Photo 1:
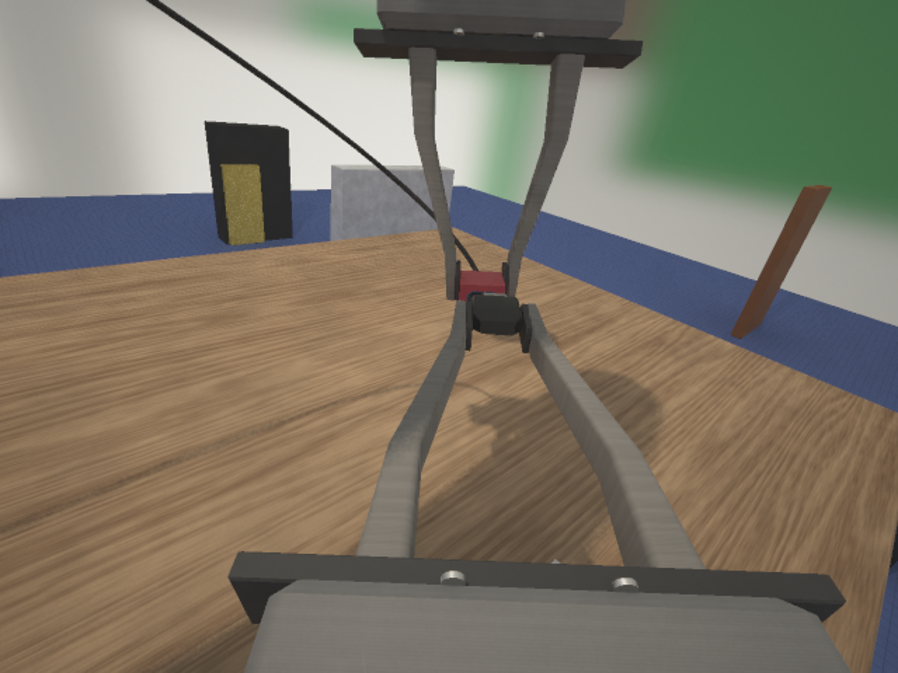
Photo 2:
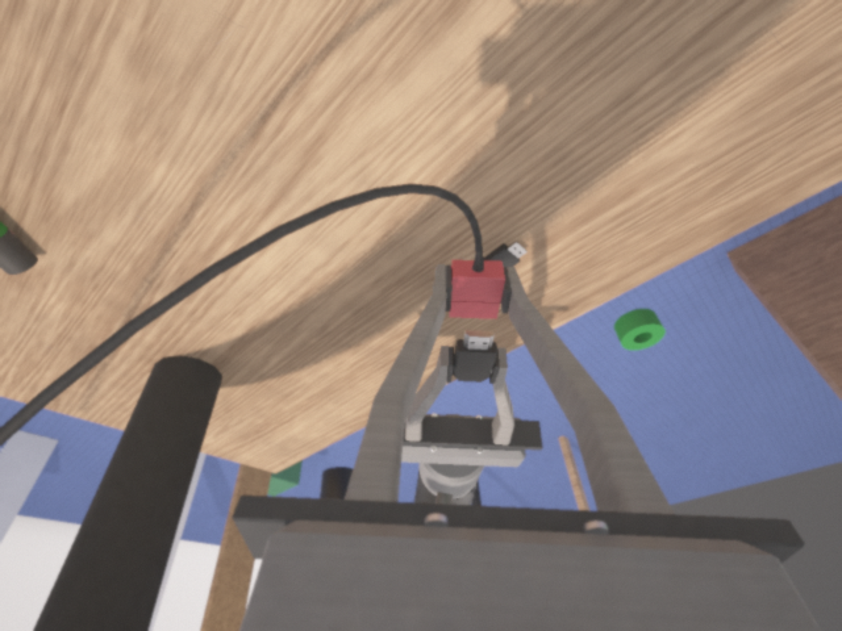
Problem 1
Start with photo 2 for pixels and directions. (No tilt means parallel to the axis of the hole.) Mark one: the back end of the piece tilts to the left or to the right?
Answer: left
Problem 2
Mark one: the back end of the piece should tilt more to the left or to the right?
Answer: right
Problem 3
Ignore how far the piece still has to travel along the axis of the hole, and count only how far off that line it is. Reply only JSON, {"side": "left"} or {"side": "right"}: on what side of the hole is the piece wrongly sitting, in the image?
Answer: {"side": "right"}
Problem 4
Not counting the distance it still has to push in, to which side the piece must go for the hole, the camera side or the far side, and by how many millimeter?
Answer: To the far side, 3.7 mm.
